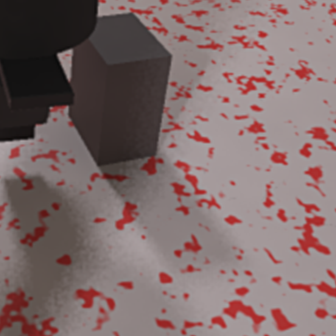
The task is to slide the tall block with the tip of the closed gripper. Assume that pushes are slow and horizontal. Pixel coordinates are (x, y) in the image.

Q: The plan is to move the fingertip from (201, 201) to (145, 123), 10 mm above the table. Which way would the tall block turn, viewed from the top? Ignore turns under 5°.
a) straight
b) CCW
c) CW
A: b

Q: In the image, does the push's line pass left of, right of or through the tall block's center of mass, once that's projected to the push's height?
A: Right of it

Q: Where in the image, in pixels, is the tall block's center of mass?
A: (115, 88)
